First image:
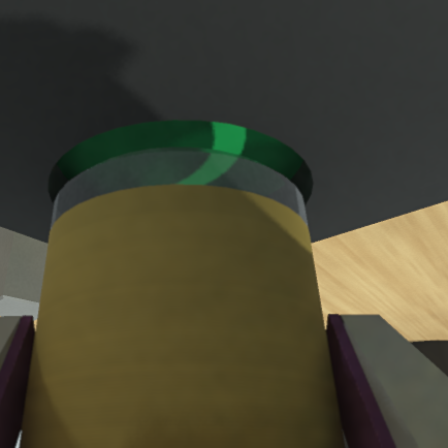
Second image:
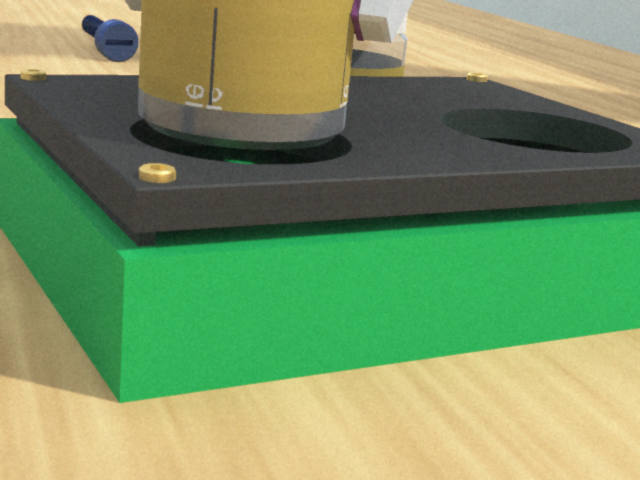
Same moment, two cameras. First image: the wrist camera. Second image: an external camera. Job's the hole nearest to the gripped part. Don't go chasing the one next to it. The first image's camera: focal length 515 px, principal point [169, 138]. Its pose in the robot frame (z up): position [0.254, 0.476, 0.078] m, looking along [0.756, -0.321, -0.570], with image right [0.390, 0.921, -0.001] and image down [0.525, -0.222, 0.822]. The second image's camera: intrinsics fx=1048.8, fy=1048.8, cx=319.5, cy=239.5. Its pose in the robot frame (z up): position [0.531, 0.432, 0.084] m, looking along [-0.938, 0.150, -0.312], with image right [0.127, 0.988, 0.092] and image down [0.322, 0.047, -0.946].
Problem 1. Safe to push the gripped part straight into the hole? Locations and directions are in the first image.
Yes. It's lined up and straight, so push it straight in.
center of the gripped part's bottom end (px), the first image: [178, 207]
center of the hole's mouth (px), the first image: [179, 197]
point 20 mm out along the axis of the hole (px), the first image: [181, 317]
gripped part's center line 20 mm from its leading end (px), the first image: [179, 330]
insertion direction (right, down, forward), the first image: [0.00, -0.82, 0.57]
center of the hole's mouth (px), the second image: [242, 135]
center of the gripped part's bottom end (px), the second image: [241, 126]
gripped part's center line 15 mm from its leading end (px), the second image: [246, 51]
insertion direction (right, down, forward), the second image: [-0.09, 0.95, 0.31]
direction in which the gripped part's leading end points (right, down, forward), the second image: [-0.09, 0.95, 0.31]
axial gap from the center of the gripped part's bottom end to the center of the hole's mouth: 1.8 mm
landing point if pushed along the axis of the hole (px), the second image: [240, 135]
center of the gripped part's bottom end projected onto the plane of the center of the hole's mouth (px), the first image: [178, 198]

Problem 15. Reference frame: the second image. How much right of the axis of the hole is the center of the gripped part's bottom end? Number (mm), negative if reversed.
-0.3
